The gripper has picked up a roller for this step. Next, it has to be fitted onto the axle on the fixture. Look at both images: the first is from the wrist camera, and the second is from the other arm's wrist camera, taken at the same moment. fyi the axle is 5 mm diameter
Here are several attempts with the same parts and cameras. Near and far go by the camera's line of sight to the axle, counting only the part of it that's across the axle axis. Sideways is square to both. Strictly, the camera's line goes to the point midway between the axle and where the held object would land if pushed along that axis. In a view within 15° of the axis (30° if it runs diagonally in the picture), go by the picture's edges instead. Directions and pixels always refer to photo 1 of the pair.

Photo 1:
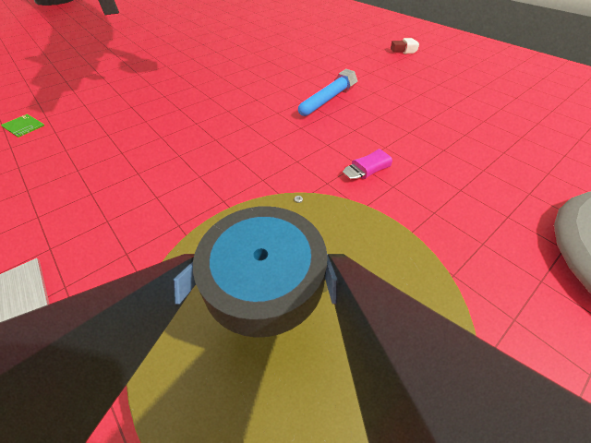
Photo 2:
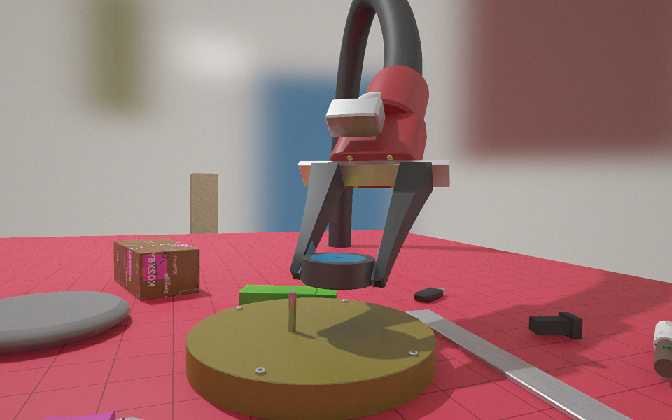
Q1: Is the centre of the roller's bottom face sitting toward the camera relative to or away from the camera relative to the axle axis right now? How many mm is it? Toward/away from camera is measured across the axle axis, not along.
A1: toward, 13.3 mm
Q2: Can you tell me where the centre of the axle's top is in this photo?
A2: (326, 259)
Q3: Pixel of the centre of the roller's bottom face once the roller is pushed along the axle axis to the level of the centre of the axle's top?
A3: (265, 285)
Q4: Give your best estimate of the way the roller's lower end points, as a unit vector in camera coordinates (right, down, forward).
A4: [0.00, 0.68, 0.73]

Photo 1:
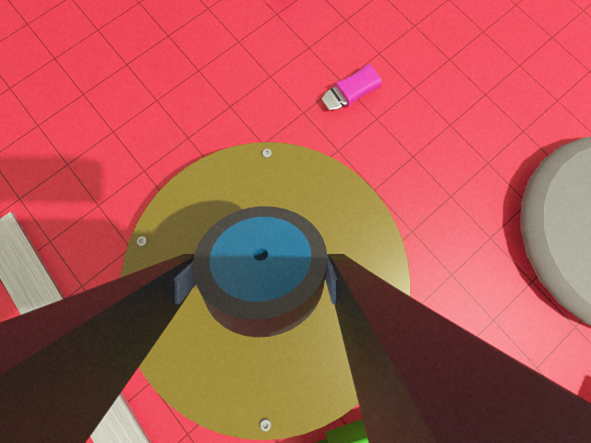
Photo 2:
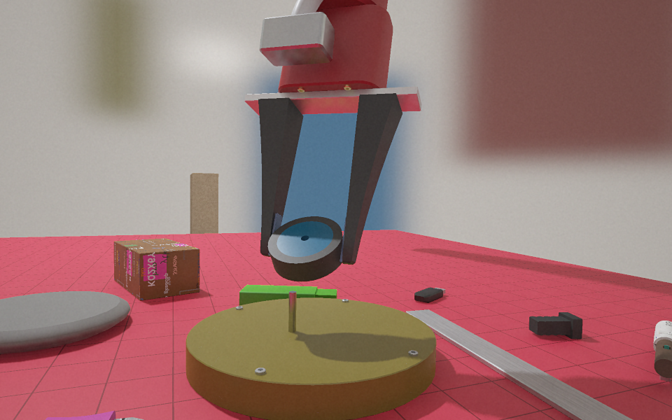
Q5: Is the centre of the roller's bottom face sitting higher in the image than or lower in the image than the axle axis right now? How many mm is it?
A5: lower, 7.8 mm
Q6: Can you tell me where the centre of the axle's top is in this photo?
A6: (285, 258)
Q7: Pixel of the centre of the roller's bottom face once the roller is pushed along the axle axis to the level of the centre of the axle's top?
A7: (267, 275)
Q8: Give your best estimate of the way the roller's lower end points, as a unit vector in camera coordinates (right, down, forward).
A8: [0.00, 0.68, 0.73]

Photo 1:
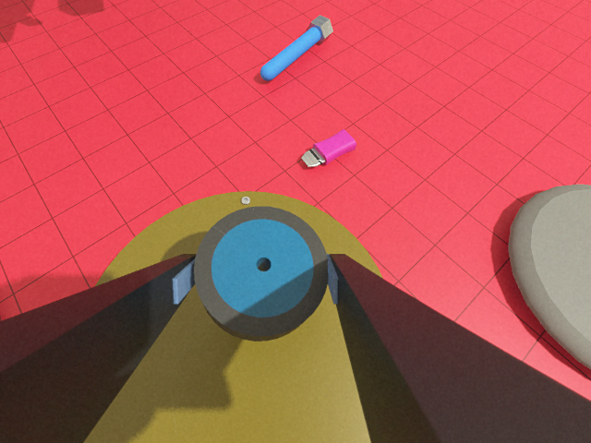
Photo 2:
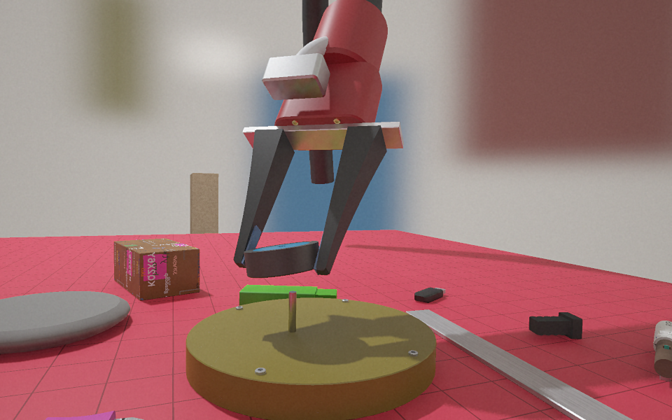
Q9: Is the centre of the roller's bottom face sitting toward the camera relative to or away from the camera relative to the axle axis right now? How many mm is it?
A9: away, 1.2 mm
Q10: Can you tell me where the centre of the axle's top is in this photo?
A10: (253, 293)
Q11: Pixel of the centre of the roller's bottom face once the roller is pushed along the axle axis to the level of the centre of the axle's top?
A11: (264, 286)
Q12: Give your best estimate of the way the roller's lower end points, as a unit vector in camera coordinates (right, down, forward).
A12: [-0.16, 0.48, 0.86]

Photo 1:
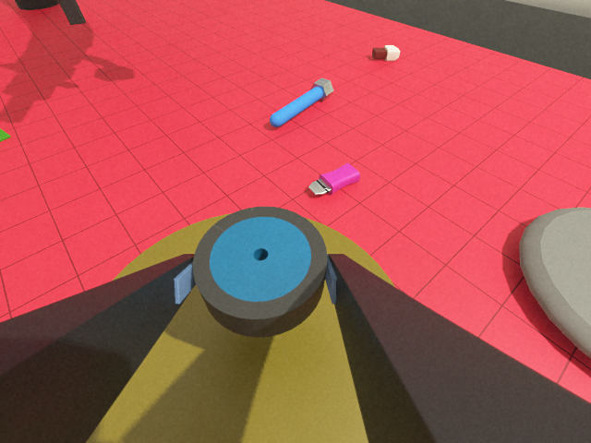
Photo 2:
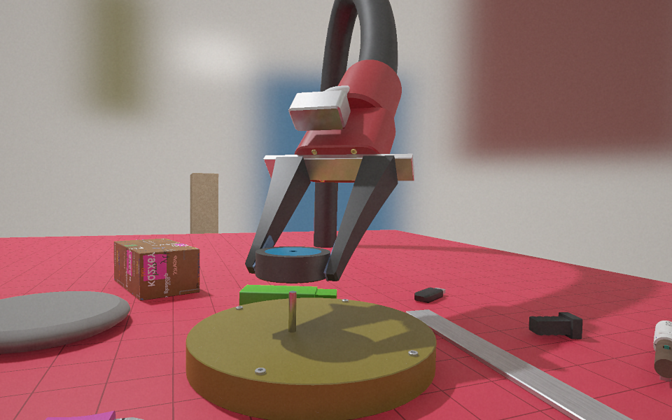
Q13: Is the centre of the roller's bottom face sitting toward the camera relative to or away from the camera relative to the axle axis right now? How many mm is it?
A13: 0.0 mm
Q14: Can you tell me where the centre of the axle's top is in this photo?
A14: (265, 290)
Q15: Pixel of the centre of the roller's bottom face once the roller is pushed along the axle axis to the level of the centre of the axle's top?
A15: (265, 290)
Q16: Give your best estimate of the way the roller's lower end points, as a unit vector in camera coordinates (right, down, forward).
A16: [0.00, 0.68, 0.73]
